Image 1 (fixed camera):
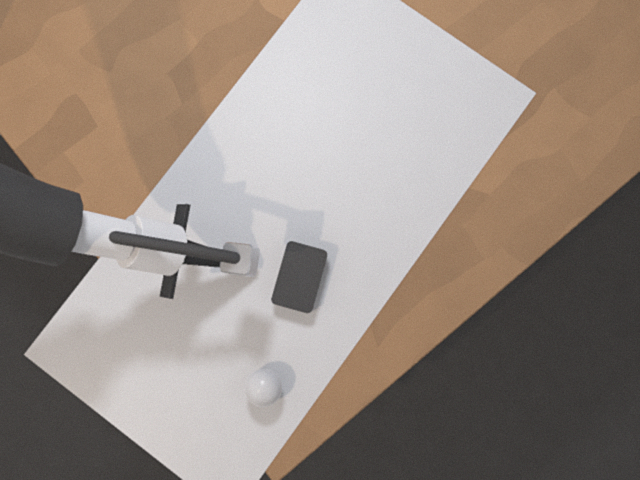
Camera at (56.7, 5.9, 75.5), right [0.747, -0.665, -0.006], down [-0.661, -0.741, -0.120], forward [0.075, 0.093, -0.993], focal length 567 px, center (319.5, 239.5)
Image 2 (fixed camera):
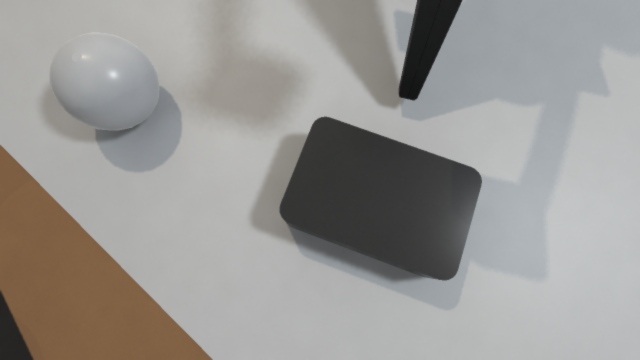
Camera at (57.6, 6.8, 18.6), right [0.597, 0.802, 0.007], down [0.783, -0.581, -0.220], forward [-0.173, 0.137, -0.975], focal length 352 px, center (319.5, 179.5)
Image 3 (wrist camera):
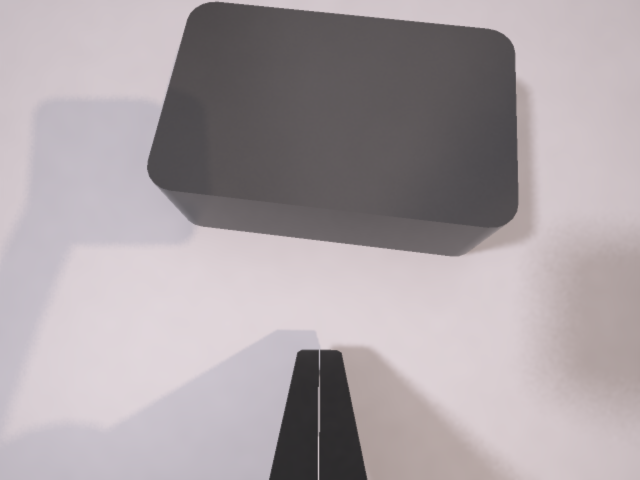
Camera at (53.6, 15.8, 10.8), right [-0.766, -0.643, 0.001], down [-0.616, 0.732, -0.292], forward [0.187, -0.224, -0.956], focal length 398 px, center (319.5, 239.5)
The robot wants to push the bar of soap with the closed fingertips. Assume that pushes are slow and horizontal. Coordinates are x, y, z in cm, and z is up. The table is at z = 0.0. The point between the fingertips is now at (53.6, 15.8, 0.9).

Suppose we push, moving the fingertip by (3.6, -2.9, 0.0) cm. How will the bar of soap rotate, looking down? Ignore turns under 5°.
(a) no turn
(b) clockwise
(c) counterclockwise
b

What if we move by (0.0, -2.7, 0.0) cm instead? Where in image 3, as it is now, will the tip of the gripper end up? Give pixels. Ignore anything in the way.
(387, 275)

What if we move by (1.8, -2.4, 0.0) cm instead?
(327, 238)

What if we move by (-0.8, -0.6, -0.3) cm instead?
(361, 362)
